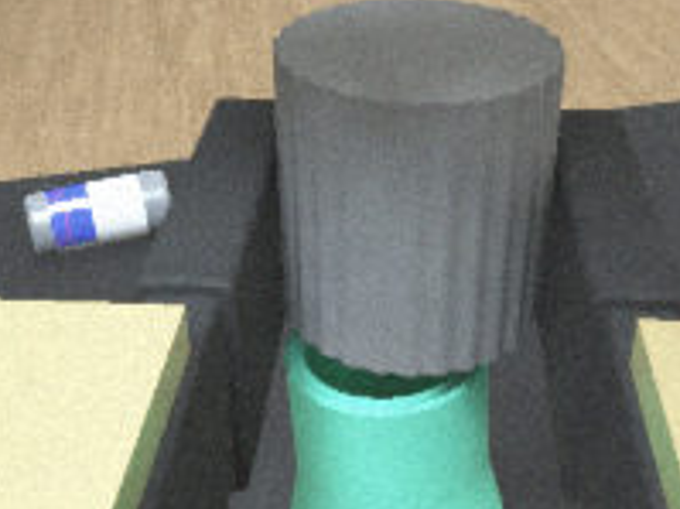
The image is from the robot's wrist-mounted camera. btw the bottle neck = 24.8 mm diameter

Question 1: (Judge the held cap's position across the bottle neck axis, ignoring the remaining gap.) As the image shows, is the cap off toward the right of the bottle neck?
Yes
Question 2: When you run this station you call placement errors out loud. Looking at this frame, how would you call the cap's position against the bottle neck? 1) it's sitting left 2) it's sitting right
2
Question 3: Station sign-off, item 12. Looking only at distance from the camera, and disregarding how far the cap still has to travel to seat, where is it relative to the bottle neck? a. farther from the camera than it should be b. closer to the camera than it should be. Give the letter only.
a
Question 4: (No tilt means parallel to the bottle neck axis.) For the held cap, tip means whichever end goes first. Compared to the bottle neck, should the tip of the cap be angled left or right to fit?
Right.
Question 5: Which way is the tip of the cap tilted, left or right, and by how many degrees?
Left, 3.4 degrees
